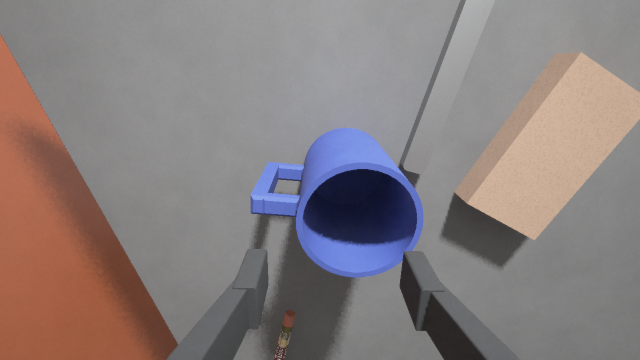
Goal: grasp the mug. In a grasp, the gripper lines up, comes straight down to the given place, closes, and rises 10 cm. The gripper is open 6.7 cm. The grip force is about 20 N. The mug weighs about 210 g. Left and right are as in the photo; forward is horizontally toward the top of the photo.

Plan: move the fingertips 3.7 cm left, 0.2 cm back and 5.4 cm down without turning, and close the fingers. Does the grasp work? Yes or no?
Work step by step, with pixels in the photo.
Open fingertips: (224, 222) and (325, 223)
Their height above the table: 6.9 cm
Way in: a finger hits the mug at (328, 266).
Answer: No
